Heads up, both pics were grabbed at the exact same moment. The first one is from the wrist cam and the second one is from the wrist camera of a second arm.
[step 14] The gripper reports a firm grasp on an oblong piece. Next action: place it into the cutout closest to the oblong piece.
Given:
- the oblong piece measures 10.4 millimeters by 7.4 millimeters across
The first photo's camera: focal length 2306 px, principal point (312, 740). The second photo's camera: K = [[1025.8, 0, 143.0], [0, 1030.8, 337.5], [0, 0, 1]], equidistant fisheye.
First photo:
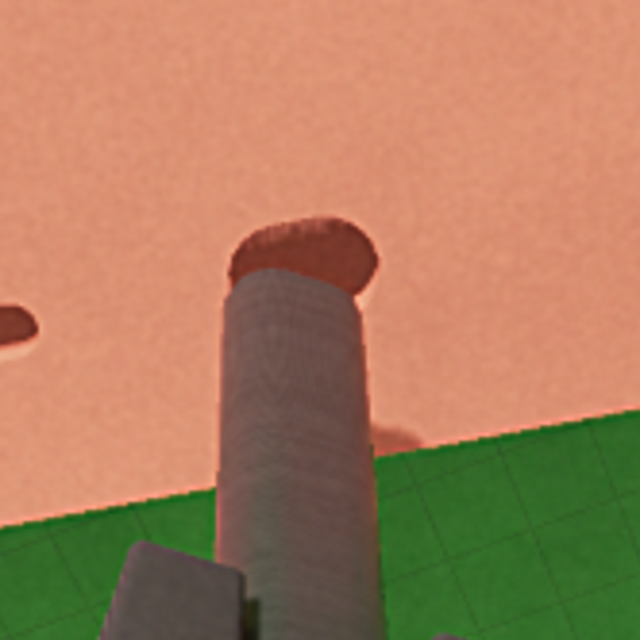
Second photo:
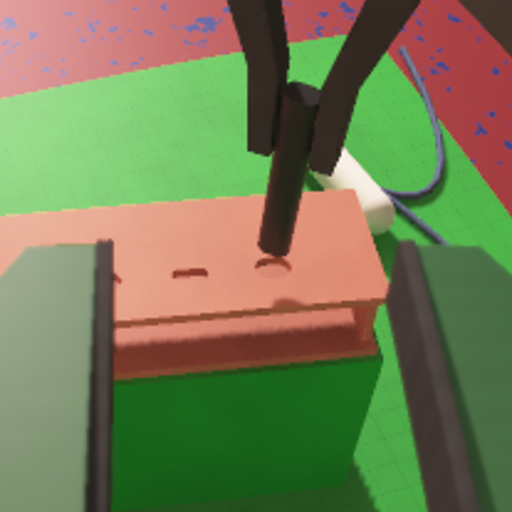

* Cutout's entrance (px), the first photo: (304, 274)
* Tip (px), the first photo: (292, 321)
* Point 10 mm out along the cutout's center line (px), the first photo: (303, 321)
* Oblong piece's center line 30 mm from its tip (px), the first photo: (298, 546)
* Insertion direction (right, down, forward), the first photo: [0.00, -0.52, 0.86]
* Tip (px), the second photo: (273, 246)
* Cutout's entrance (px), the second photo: (273, 267)
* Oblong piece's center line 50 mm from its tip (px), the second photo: (294, 136)
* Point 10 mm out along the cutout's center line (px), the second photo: (276, 245)
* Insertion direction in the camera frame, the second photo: [0.00, 0.61, 0.79]
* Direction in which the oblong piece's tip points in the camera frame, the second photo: [-0.01, 0.52, 0.86]
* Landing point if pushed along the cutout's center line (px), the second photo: (270, 267)
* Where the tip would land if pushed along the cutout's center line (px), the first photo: (293, 275)
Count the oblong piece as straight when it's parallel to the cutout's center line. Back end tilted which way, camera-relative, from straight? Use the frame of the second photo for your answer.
Toward the camera.
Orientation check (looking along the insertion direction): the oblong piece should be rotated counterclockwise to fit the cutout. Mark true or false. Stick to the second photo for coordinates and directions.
True
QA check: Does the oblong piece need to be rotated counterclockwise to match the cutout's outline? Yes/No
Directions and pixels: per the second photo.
Yes
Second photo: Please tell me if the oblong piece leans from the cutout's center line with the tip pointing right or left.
Left
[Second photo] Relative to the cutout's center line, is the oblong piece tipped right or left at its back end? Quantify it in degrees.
Right, 2 degrees
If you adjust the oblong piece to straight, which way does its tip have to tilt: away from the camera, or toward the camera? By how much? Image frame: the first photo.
Away from the camera, 6 degrees
